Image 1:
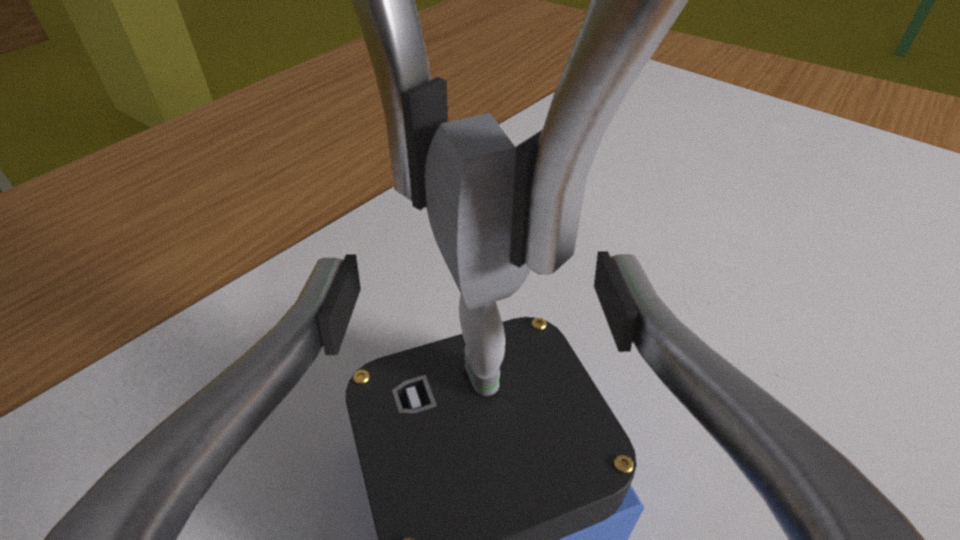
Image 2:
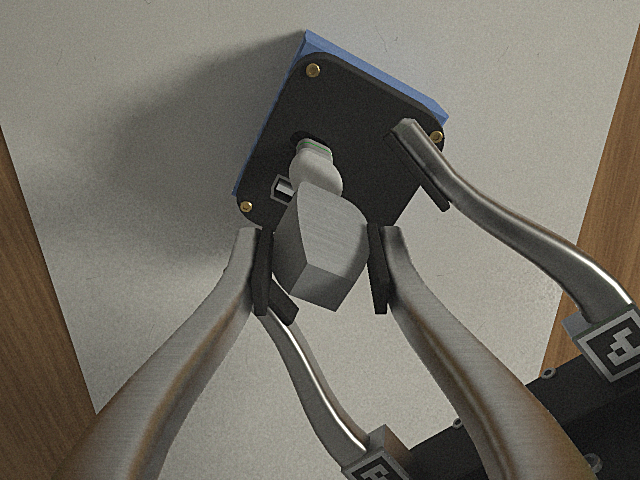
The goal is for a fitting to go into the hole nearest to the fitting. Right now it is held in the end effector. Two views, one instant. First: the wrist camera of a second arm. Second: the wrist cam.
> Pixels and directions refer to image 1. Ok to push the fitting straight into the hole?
No. Tilt the fitting's back end 3.4° away from the camera, pivoting on its tip. Move the fitting 0.9 mm left and 1.9 mm away from the camera. Then push it straight in.

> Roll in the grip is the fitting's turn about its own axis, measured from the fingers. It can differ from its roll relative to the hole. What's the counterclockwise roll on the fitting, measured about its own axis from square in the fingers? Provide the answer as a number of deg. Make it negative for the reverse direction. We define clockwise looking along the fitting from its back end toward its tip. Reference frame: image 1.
-27.5
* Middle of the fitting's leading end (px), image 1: (482, 376)
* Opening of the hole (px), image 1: (478, 374)
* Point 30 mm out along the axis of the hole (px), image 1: (479, 299)
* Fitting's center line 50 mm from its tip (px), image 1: (479, 242)
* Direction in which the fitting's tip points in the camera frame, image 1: [0.02, 0.68, 0.74]
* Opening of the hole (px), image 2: (308, 146)
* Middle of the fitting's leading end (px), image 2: (314, 150)
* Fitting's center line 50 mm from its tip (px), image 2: (318, 227)
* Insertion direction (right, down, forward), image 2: [-0.01, -0.49, 0.87]
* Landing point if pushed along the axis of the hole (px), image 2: (314, 149)
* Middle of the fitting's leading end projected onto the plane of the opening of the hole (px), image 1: (482, 380)
